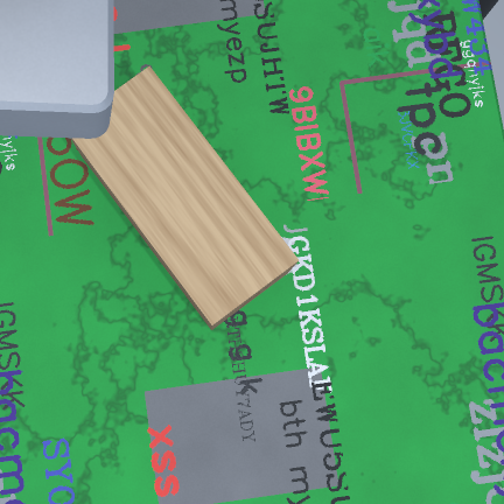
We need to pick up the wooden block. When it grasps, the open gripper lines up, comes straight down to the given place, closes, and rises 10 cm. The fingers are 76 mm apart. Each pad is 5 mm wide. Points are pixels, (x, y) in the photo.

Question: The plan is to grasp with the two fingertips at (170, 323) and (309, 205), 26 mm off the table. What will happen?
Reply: It's held firmly, and lifts cleanly.
